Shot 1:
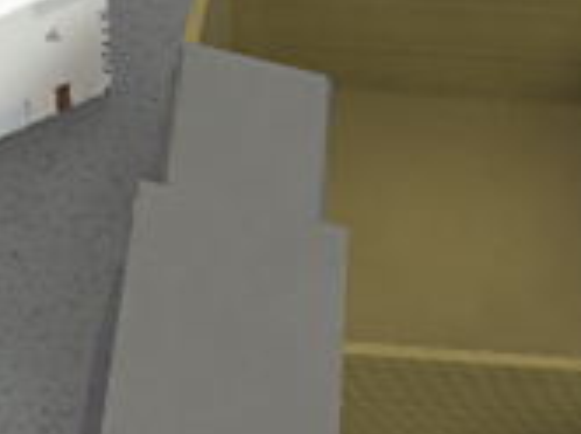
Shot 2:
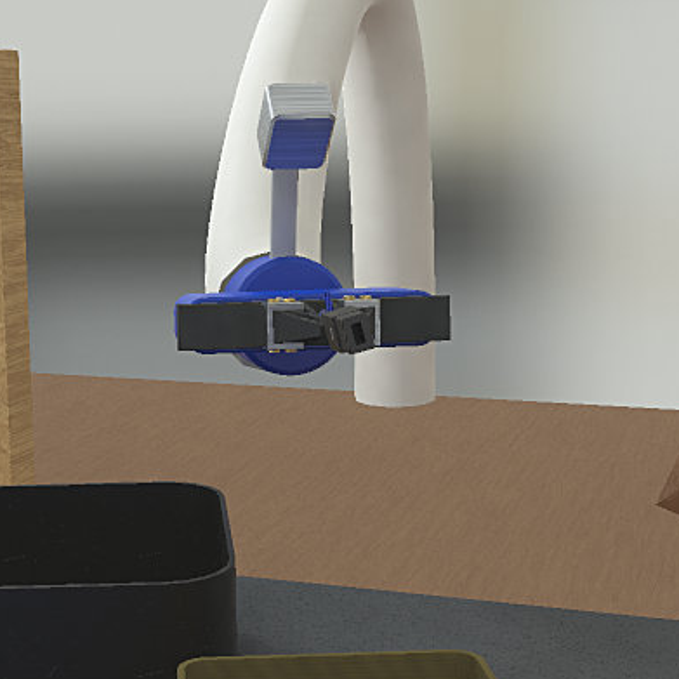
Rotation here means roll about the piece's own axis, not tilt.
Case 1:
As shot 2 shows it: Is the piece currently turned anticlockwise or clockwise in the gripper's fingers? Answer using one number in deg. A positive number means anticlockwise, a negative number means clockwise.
14

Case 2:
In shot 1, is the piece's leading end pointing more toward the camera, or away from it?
away

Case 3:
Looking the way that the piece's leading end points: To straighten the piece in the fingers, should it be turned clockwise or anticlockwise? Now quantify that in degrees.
anticlockwise, 14°

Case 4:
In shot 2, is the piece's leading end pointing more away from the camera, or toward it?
toward
